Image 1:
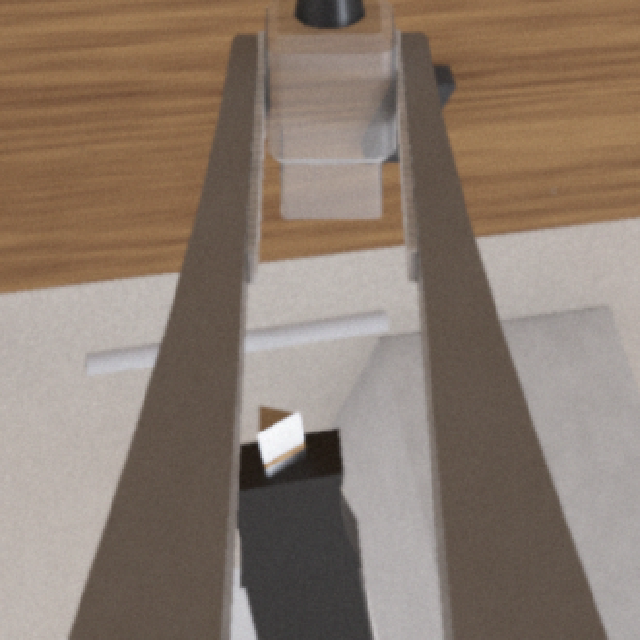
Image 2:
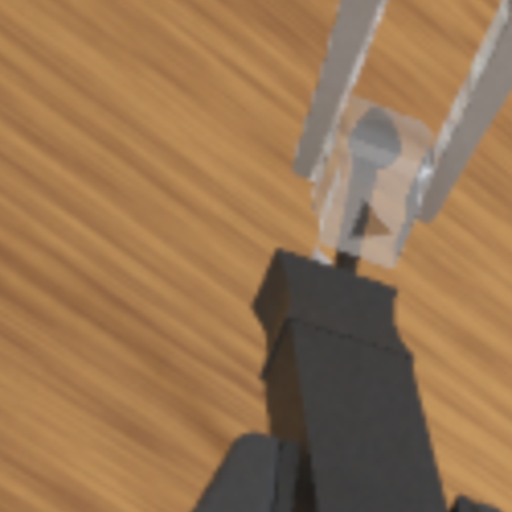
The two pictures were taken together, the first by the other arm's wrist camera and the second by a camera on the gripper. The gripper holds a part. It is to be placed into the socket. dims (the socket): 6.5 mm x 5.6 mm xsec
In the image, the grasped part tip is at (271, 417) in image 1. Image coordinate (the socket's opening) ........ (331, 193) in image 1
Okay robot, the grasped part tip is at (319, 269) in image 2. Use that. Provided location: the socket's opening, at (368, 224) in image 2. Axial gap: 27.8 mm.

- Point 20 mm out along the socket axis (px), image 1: (333, 329)
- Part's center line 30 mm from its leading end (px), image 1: (310, 606)
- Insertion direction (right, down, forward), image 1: [-0.02, -0.92, -0.40]
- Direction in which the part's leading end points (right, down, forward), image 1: [-0.16, -0.93, -0.34]
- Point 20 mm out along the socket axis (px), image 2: (362, 302)
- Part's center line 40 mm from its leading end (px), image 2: (356, 475)
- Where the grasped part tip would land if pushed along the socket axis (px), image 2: (333, 161)
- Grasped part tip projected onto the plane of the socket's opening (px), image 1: (265, 227)

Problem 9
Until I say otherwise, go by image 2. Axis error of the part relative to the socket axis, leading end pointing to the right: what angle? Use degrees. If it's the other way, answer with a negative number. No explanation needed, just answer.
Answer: -9

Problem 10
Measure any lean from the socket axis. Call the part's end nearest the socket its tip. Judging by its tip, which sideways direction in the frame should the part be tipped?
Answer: Right

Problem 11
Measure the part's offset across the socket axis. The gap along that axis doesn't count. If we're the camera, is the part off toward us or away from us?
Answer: toward us

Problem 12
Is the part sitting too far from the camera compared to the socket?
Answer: No

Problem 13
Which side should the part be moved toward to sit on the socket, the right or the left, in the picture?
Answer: right

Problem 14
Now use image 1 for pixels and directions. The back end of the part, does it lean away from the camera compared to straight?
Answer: No
